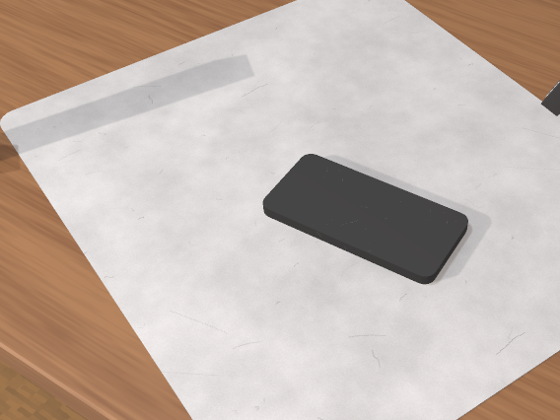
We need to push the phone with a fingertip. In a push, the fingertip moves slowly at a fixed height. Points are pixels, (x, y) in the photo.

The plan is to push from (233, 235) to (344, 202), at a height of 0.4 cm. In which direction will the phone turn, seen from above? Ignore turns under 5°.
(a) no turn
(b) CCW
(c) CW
c
